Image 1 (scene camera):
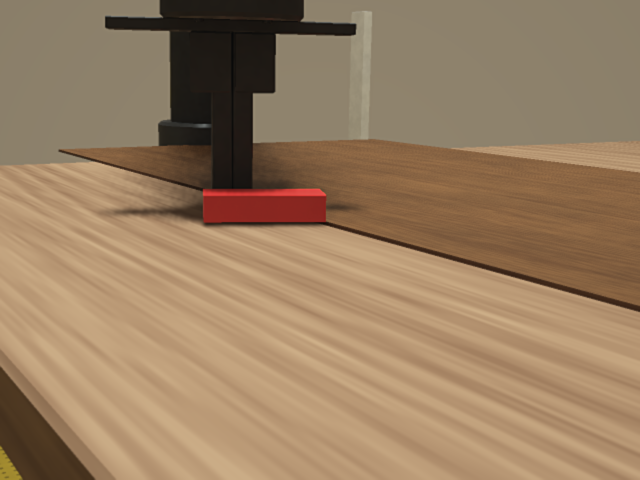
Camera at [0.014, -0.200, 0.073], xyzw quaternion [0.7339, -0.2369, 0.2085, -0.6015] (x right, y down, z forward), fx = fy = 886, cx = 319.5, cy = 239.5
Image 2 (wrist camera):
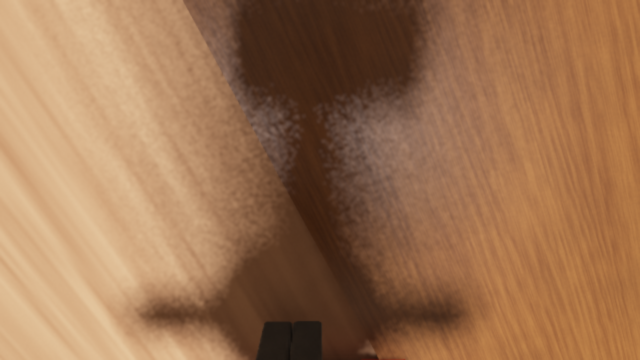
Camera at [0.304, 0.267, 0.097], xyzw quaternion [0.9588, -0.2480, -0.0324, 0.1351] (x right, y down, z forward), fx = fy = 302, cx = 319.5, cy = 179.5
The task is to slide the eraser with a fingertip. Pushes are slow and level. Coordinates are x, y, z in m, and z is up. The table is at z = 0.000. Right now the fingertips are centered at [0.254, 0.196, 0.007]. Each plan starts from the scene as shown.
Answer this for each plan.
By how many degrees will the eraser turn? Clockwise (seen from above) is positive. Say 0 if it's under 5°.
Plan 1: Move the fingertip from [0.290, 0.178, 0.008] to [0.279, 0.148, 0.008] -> 30
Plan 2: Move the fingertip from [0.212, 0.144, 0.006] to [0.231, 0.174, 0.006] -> 26
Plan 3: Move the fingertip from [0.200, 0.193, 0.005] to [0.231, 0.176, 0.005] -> 0
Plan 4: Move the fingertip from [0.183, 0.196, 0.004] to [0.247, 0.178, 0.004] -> 9
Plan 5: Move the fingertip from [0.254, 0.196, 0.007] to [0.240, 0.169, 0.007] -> -30
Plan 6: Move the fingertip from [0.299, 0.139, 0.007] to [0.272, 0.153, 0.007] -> 0
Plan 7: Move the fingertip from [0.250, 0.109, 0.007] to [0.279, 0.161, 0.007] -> -42
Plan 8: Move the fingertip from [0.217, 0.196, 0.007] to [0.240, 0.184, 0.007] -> 6
